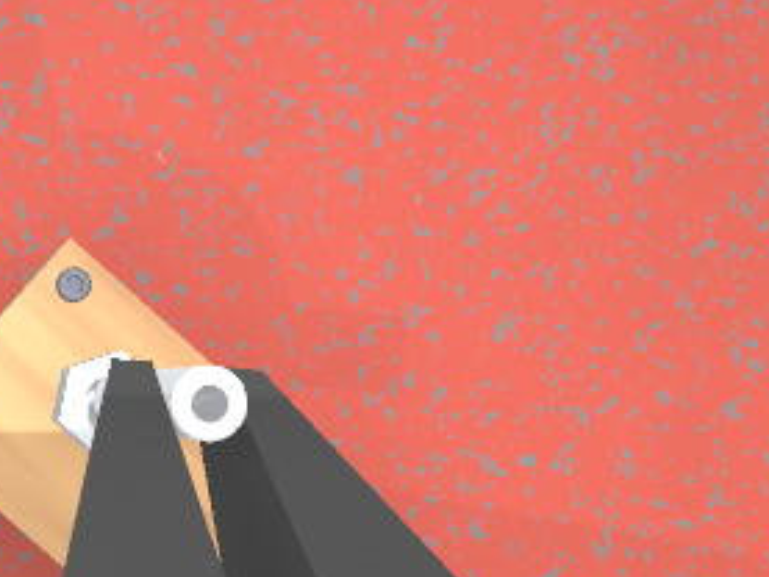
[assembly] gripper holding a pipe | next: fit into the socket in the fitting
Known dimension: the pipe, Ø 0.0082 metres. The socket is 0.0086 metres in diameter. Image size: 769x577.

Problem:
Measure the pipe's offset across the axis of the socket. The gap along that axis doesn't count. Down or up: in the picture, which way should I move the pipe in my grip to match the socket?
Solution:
down
